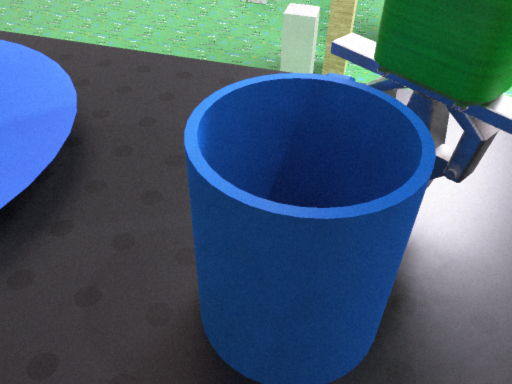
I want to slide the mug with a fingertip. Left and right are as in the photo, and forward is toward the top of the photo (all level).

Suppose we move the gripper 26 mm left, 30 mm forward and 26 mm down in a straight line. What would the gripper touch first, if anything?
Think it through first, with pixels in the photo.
Path of the gripper's tip: [406, 180] to [335, 180]
Height above the table: 15 mm to -11 mm
After 28 mm, a finger hits the table at [357, 184].
Answer: The table
